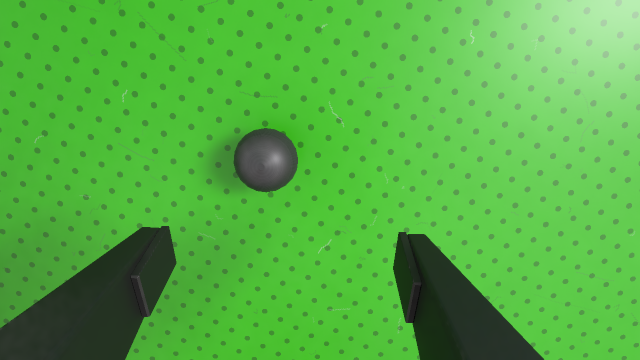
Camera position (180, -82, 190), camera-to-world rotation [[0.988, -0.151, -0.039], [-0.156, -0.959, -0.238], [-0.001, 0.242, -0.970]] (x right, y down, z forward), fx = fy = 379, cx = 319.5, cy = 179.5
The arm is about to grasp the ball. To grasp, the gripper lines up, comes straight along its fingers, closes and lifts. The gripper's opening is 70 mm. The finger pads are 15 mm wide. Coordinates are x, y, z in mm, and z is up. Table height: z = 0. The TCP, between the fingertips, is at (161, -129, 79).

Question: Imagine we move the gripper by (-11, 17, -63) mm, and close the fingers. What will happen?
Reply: It's held firmly, and lifts cleanly.

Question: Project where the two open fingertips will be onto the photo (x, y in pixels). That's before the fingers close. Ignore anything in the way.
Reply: (192, 159) and (342, 163)

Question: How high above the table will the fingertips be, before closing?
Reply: 16 mm
